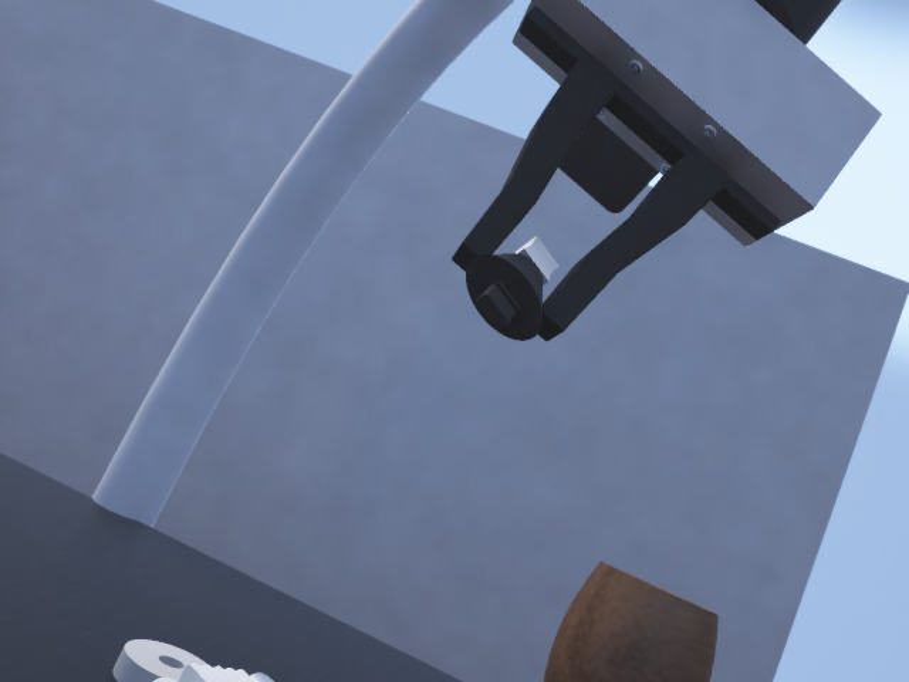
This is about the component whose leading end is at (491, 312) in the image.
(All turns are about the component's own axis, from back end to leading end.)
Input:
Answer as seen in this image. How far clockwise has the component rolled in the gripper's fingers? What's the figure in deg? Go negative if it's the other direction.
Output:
+12
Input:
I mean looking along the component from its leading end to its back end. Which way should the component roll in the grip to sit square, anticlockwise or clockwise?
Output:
anticlockwise
